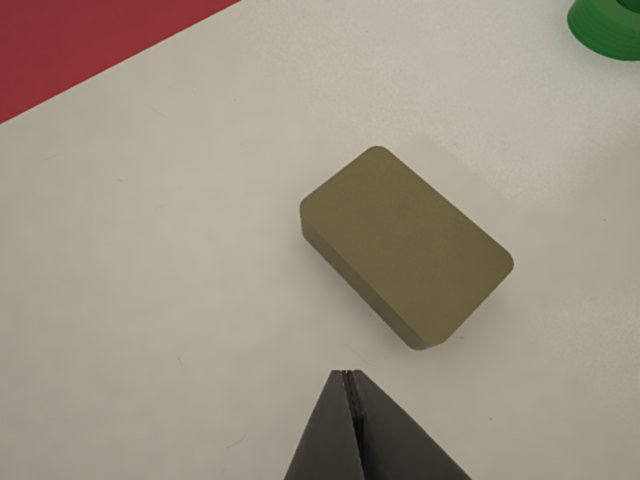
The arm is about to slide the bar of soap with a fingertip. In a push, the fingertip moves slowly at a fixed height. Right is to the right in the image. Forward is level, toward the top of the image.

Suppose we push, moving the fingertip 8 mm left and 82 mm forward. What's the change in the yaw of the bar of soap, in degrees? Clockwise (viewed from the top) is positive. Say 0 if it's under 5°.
23

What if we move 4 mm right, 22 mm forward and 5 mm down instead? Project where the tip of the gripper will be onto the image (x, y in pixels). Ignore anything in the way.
(353, 331)
